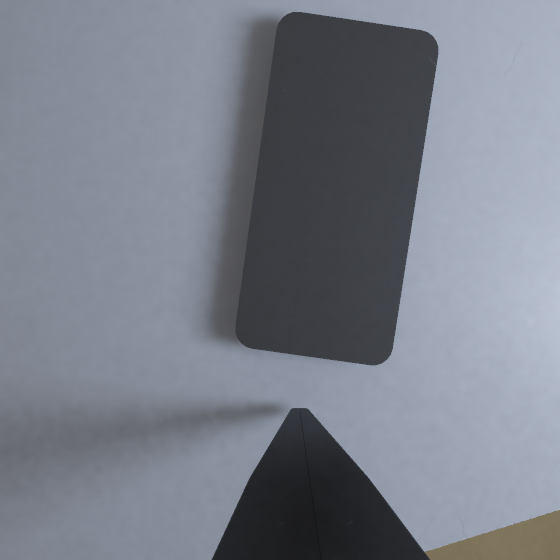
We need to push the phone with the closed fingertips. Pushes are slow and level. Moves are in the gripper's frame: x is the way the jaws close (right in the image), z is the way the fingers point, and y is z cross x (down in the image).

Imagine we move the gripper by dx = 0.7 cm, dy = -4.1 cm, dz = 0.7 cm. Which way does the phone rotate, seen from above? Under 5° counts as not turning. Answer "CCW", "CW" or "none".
none
